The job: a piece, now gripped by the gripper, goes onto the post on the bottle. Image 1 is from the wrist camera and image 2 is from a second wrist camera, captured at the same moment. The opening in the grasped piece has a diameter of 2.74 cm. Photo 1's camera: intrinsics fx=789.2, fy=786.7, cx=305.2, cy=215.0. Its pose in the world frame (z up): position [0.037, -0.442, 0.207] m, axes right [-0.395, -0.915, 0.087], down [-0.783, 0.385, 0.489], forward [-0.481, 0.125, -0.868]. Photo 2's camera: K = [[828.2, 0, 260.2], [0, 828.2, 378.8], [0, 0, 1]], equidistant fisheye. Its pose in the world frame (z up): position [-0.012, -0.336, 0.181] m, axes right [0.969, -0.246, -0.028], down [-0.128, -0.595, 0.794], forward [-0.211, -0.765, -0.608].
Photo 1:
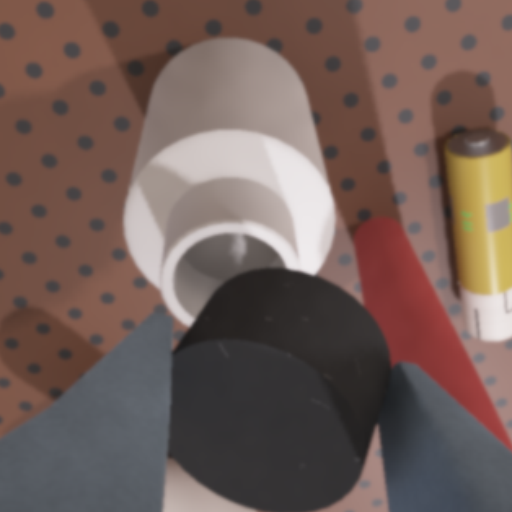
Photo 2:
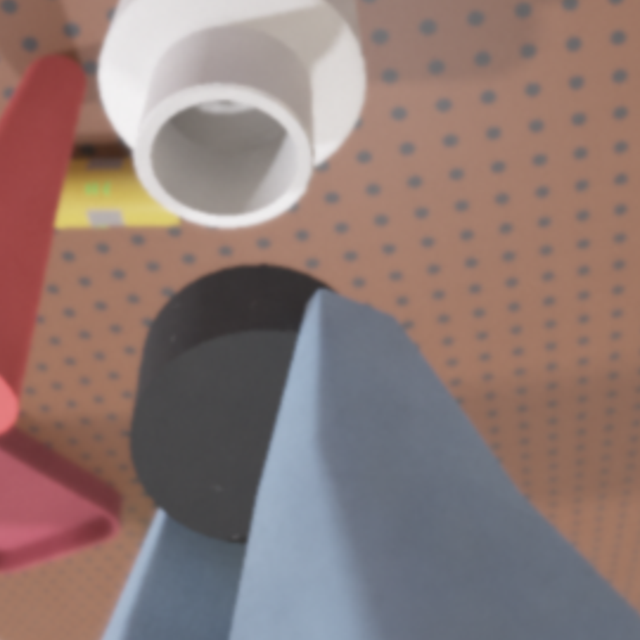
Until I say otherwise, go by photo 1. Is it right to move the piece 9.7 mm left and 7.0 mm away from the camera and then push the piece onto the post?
No. Tilt the piece's back end 21.2° right, pivoting on its leading end. Then make that move, and slide it straight on.
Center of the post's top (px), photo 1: (231,282)
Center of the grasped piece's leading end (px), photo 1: (293,351)
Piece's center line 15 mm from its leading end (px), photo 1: (260,418)
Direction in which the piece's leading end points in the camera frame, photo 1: [0.28, -0.46, 0.84]
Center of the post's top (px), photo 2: (223,161)
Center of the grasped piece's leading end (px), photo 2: (255,367)
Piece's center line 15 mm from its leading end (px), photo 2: (260,434)
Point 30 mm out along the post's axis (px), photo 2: (209,312)
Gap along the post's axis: 30.1 mm
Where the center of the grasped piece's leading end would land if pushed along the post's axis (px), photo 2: (262,215)
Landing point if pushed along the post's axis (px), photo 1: (281,247)

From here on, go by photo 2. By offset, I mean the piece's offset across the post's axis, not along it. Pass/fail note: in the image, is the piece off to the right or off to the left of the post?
Off to the right

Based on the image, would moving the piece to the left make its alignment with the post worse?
No

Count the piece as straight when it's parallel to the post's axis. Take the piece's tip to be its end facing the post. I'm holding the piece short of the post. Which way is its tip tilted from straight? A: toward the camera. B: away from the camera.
B

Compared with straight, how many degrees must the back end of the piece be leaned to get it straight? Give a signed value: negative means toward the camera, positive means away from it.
+21.1°
